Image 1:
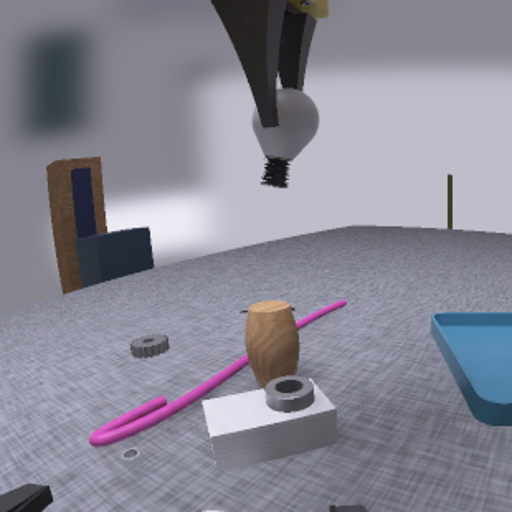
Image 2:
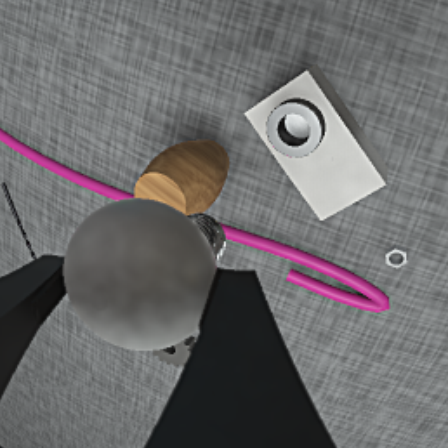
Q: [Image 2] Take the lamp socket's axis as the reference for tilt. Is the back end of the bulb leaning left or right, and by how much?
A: Right, 2°
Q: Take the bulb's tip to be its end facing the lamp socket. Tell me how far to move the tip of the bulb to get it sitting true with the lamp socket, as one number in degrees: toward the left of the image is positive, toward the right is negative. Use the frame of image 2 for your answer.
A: -2°
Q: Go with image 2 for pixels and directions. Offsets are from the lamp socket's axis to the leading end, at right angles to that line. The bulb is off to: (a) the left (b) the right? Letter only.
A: b
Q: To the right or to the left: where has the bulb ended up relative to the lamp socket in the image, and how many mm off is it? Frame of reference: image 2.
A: To the right, 1 mm
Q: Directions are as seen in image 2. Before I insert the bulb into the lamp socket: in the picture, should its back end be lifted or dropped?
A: Dropped
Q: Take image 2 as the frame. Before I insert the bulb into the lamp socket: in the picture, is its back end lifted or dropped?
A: Lifted
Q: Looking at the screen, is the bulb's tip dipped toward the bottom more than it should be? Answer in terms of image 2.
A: Yes
